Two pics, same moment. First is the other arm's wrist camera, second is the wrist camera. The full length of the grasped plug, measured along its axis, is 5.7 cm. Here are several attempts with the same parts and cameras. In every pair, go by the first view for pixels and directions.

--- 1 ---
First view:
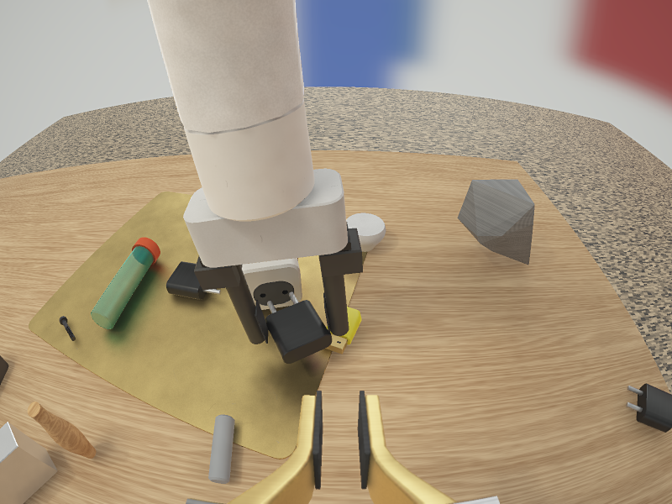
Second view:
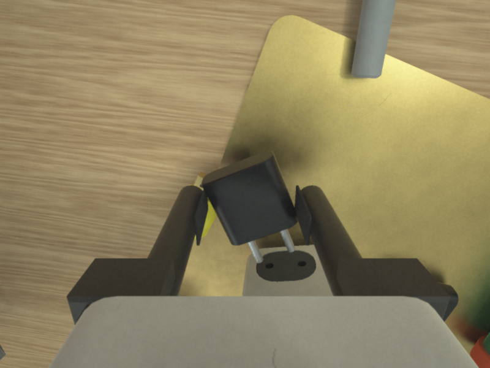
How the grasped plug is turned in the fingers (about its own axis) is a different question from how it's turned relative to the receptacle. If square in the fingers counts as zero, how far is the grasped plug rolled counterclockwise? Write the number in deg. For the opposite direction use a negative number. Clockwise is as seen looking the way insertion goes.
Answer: -0.1
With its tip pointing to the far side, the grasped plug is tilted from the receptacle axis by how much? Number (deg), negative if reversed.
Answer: 1.2
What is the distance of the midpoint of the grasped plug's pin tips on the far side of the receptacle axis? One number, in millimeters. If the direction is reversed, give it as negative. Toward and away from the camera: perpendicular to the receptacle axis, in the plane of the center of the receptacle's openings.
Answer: -5
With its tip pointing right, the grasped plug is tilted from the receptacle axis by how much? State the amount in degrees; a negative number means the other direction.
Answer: -13.5

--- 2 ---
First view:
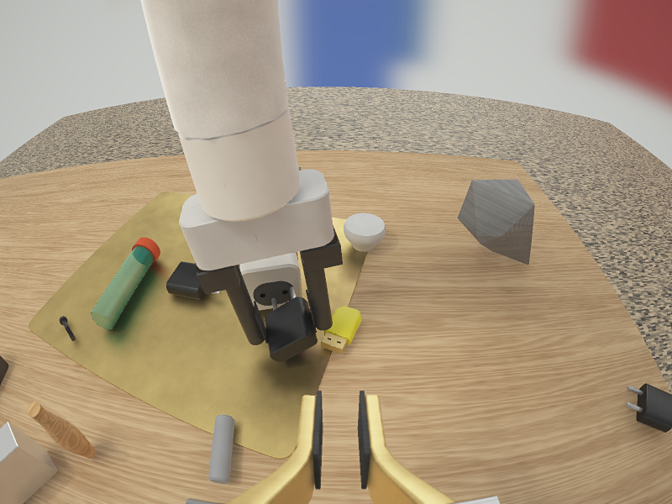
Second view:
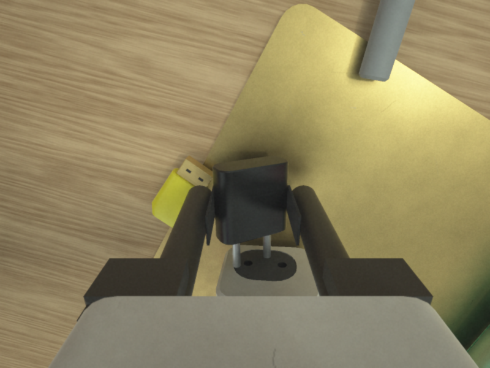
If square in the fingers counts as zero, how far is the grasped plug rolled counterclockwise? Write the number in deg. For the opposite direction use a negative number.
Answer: 26.3
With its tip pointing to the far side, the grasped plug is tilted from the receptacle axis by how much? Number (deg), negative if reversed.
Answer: -1.6
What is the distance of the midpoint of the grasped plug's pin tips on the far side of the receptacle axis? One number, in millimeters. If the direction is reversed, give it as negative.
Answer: 0
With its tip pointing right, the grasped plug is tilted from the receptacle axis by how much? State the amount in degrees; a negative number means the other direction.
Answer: -0.6

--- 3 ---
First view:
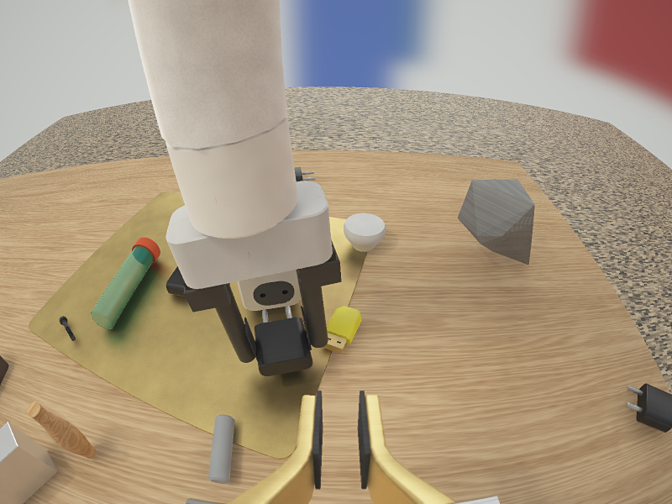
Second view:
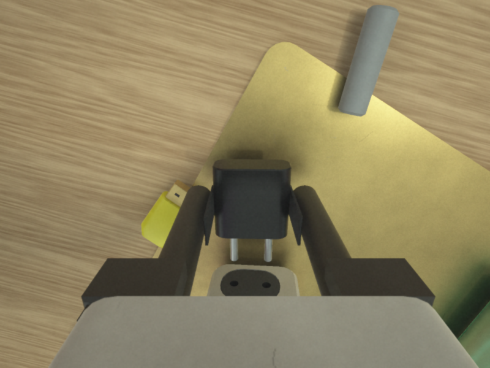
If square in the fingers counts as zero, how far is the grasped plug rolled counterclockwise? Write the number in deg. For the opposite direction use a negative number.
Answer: -2.1
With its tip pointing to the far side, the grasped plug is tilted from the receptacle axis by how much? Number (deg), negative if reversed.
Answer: 1.1
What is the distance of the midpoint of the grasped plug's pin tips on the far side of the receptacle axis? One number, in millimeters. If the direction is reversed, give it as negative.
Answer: 0
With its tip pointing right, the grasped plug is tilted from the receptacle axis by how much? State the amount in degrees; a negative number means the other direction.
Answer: -0.4

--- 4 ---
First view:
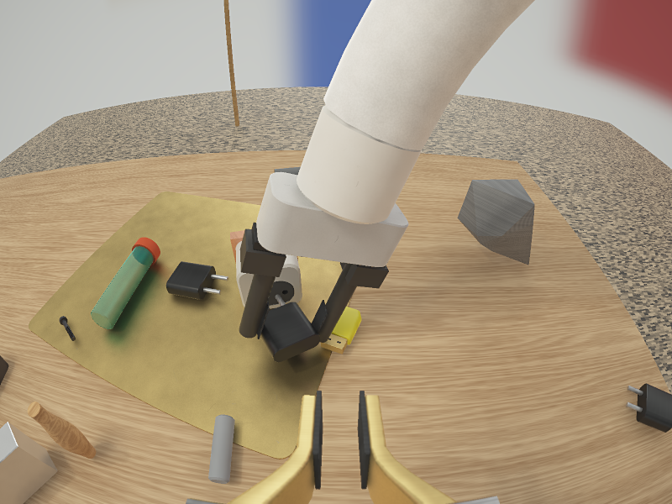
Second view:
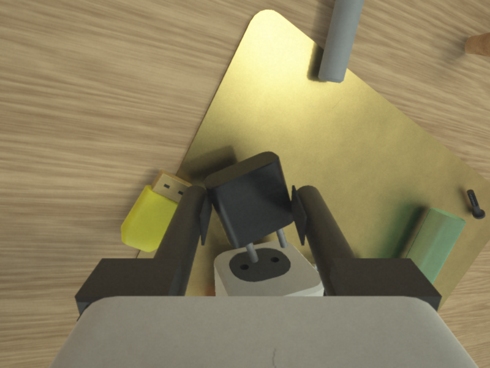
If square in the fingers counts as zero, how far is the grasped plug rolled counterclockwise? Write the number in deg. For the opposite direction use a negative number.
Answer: 19.6
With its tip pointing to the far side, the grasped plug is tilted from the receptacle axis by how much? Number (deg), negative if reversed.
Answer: 0.8
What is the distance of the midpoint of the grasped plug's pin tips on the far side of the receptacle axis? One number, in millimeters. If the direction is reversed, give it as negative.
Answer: 1
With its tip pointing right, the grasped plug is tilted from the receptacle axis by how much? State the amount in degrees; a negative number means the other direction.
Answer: -17.9

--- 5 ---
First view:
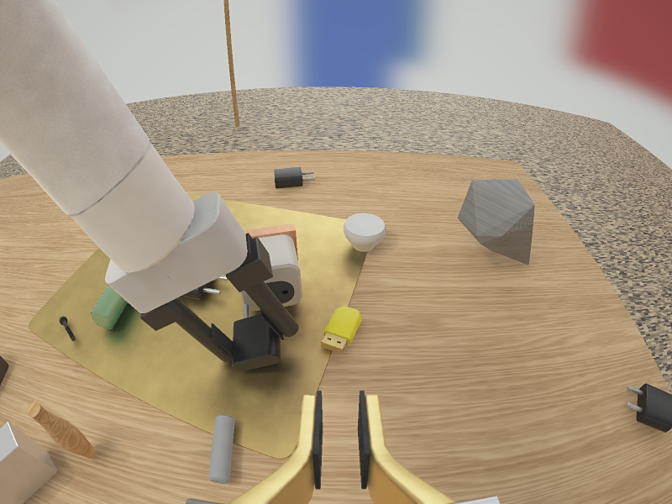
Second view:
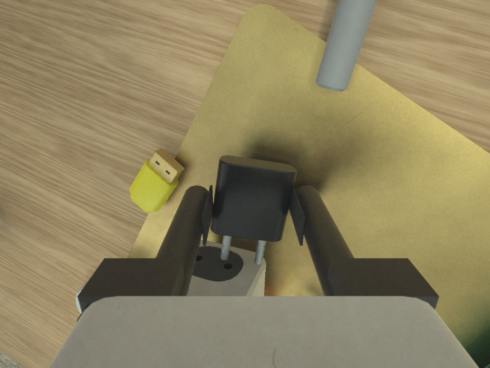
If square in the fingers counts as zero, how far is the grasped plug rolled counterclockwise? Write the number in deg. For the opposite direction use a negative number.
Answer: 0.4
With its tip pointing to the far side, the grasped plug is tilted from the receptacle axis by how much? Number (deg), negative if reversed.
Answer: -7.3
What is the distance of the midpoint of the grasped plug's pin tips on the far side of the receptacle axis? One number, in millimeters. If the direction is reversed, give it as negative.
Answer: 4
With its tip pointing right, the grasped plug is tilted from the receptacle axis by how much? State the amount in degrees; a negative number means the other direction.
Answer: 5.2
